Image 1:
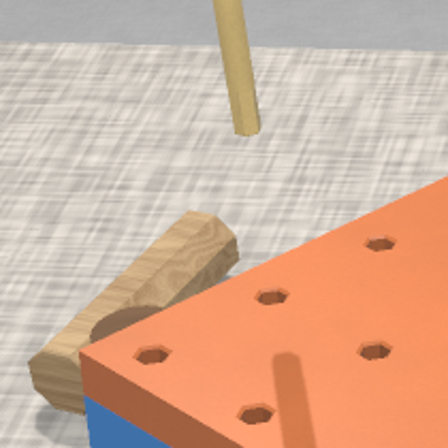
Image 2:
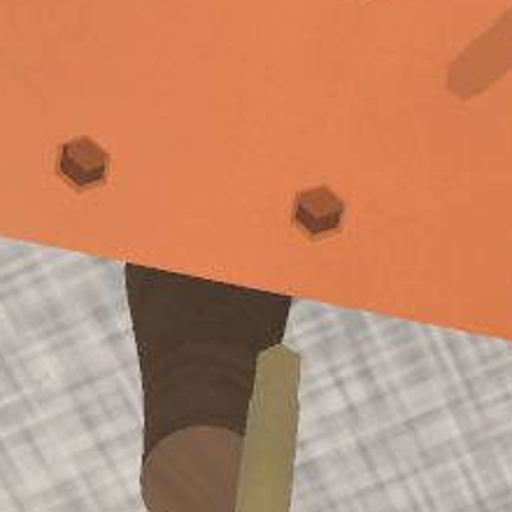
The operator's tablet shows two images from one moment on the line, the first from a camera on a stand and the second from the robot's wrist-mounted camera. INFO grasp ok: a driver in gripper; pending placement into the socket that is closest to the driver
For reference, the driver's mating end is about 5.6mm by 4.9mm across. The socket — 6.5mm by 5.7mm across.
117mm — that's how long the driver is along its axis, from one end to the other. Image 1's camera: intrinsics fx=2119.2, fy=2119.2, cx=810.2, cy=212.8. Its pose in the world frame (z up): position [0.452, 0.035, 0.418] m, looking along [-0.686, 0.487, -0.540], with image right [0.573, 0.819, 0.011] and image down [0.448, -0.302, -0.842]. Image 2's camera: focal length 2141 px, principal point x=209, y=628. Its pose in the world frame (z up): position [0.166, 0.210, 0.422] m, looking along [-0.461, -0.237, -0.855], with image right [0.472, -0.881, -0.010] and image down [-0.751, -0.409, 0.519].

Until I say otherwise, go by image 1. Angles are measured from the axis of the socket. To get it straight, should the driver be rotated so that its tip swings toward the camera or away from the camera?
Away from the camera

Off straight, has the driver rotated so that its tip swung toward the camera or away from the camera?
Toward the camera

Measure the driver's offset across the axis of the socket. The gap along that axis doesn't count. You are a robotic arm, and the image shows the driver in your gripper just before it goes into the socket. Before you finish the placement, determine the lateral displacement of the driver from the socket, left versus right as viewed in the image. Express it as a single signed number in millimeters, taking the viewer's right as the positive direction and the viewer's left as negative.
-2 mm
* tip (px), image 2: x=279, y=363
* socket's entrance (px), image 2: x=318, y=212

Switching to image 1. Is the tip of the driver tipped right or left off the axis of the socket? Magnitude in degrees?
4.4 degrees right

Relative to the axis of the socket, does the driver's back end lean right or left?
left
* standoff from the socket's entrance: 36 mm
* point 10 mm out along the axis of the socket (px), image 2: x=314, y=239
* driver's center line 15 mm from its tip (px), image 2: x=271, y=430
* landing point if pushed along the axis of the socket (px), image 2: x=297, y=251

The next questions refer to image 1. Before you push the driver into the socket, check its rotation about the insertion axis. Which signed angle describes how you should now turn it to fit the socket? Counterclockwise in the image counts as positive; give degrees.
-8.7°

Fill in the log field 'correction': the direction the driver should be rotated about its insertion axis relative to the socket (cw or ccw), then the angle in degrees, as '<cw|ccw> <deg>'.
cw 8.7
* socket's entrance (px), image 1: x=271, y=295
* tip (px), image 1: x=248, y=131

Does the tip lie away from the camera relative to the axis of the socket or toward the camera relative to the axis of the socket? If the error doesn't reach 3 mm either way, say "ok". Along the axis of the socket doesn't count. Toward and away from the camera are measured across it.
away

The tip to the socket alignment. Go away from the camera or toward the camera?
toward
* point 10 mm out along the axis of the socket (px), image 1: x=269, y=255
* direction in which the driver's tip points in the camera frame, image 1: [0.03, 0.89, 0.45]
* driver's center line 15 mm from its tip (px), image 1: x=237, y=64
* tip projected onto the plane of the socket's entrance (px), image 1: x=259, y=283
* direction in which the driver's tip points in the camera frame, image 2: [0.08, -0.58, 0.81]
